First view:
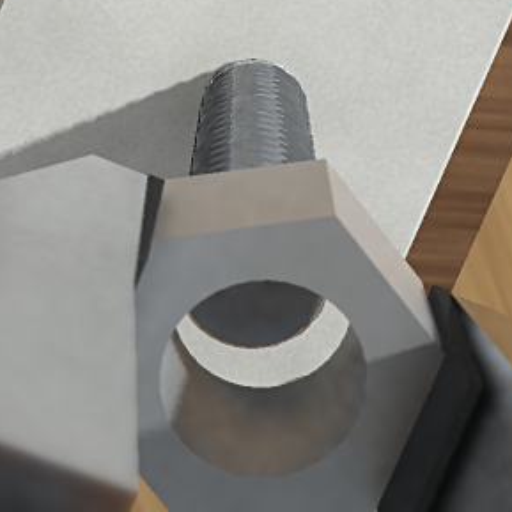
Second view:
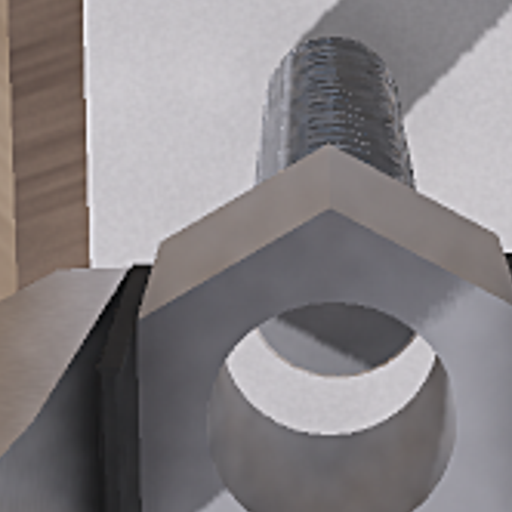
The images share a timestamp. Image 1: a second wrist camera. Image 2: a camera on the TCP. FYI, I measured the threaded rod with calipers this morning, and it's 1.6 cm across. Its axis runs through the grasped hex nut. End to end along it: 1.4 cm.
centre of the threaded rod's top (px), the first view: (253, 276)
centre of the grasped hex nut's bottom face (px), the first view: (262, 301)
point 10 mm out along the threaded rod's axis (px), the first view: (253, 326)
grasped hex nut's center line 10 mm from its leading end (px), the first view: (263, 356)
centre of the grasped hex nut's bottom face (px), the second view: (330, 330)
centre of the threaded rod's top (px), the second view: (338, 289)
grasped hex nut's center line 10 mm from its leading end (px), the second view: (331, 395)
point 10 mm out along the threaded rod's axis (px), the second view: (340, 347)
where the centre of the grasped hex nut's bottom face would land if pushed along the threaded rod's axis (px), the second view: (329, 297)
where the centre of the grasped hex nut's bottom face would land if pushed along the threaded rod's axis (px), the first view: (262, 272)

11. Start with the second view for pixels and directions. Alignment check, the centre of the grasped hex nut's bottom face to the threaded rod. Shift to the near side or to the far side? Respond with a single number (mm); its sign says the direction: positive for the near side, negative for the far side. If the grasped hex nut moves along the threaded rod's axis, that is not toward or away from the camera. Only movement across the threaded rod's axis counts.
1

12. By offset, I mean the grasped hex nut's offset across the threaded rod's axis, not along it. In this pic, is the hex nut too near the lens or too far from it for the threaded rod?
Too far
